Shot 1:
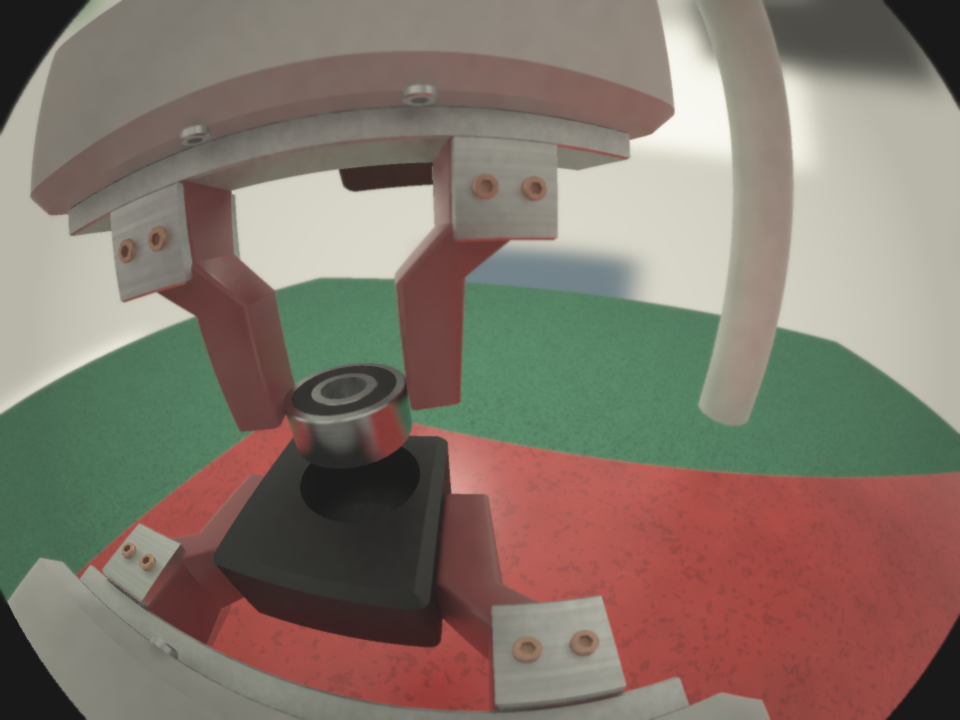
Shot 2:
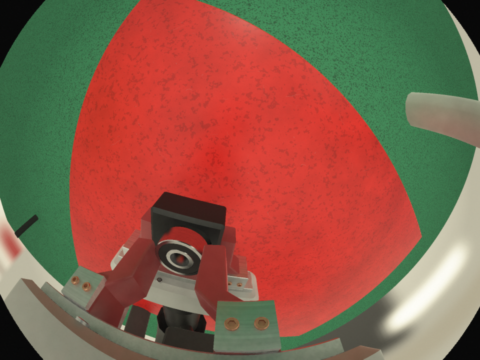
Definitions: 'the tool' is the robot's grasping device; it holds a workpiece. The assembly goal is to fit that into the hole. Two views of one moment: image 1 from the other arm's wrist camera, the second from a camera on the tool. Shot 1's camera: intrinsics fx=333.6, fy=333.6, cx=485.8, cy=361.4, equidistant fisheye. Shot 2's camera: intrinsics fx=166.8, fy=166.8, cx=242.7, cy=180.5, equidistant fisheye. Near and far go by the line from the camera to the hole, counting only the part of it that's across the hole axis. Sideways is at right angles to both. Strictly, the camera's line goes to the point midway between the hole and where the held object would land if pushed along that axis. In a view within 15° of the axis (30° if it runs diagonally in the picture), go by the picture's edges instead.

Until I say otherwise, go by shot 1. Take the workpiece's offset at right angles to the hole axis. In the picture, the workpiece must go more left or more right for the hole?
More left
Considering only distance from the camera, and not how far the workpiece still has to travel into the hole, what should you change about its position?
Move it closer to the camera
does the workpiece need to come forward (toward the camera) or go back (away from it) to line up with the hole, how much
forward, 5.4 mm
